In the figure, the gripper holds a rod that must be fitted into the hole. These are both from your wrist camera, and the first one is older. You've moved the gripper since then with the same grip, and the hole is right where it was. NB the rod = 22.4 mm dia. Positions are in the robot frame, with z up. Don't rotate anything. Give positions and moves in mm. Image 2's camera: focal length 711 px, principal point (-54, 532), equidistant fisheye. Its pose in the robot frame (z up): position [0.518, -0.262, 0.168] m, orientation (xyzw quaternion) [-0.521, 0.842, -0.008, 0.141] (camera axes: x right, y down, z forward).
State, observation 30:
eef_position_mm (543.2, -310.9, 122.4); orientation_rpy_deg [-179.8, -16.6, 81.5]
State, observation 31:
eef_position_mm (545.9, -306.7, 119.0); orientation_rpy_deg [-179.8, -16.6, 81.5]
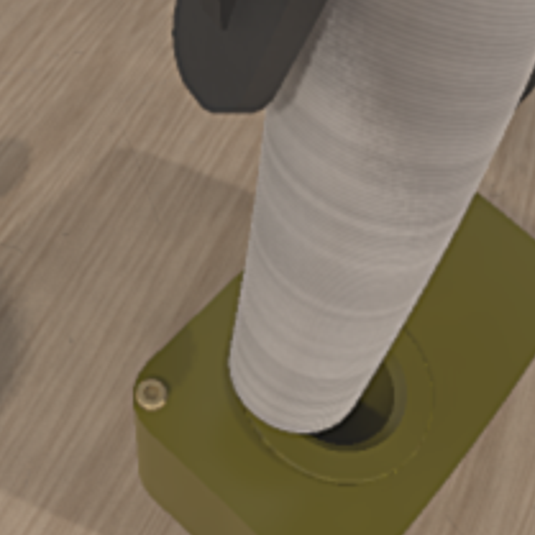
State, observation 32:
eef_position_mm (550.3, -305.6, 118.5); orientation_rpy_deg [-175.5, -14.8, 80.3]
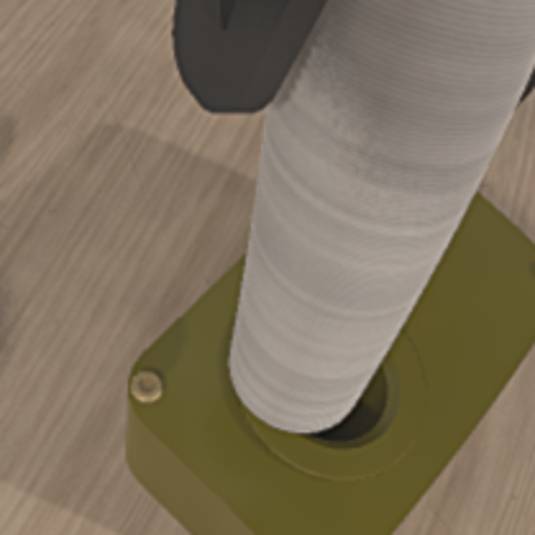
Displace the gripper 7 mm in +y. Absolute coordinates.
(550.3, -298.6, 118.5)
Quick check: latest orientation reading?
[-175.5, -14.8, 80.3]
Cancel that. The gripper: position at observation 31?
(545.9, -306.7, 119.0)
